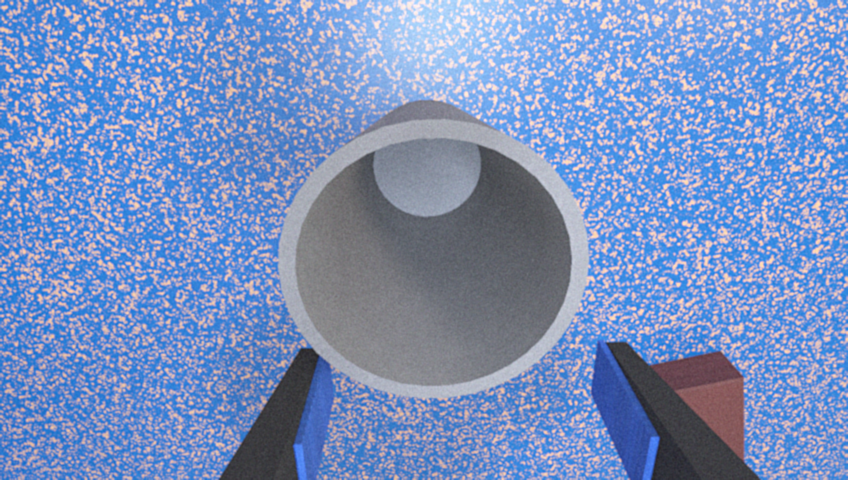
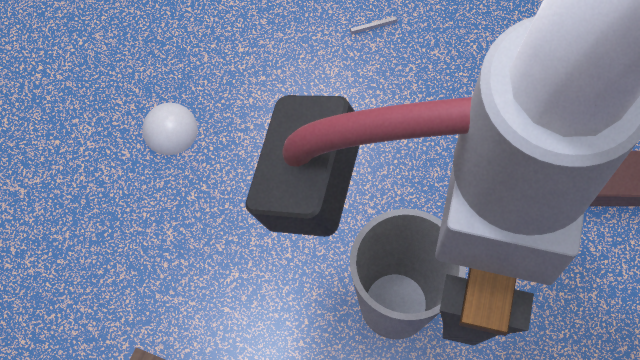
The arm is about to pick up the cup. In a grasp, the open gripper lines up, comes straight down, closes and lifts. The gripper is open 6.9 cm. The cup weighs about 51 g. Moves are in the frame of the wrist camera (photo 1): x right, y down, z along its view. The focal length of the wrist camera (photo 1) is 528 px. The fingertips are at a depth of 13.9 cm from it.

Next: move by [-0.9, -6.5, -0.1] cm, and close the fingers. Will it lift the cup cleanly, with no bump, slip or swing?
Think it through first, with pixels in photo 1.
Open fingertips: [296, 122] and [561, 117]
Their height above the table: 4.8 cm
Way in: clear.
The fingers overlap it by 4.0 cm from their tips.
Width at the pads: 5.5 cm
Once gripped, the pads press on it about 20° from head-on.
Weight: about 51 g
Center of mass: [429, 202], 2.4 cm horizontally from the middle of where it's gripped
The pads can hold that.
Answer: Yes.
